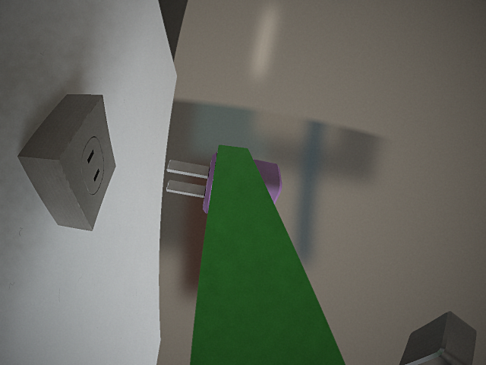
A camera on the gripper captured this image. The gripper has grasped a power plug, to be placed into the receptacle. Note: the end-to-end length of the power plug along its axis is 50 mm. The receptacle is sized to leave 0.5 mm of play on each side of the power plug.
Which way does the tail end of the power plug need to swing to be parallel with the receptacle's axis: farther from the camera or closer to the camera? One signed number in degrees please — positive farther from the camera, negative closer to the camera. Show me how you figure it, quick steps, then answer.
If it were straight, the power plug would be seen about 83° from end-on
It's seen about 82° from end-on
Its tail end leans 83 - 82 = 1° closer to the camera, so its tip points farther from the camera
Answer: +1
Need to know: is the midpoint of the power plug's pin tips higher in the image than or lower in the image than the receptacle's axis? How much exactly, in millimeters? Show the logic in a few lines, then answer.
Tip at [167, 175], receptacle at [93, 166]
Gap along the axis ≈ 38.1 mm
Pushed straight in, it lands at [92, 168]
Its miss has a component of 2.1 px down in the image
Scale that way ≈ 2.09 px/mm
Offset = 2.1 / 2.09 = 1.0 mm
Answer: 1.0 mm lower
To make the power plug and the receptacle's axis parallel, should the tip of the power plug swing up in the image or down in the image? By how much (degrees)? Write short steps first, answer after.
Tip at [167, 175]
30 mm back along its center line: [231, 187]
If it were straight, that would be at [232, 182]
The difference has a component of 4.7 px down in the image
At about 2.16 px/mm, that's 4.7 / 2.16 = 2.2 mm
Its tail end leans asin(2.2 / 30) = 4° that way, so its tip points up in the image
Answer: 4° down
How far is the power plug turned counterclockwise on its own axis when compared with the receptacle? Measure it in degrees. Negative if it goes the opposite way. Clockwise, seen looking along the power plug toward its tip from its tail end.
-4
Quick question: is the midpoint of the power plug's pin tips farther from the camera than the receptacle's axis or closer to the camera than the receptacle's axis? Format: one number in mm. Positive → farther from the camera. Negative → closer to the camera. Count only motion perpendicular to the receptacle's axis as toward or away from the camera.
-0.9
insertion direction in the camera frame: [-0.98, -0.10, -0.17]
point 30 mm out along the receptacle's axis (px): [151, 171]
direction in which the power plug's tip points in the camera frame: [-0.97, -0.17, -0.16]
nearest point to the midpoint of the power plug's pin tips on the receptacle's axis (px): [168, 173]
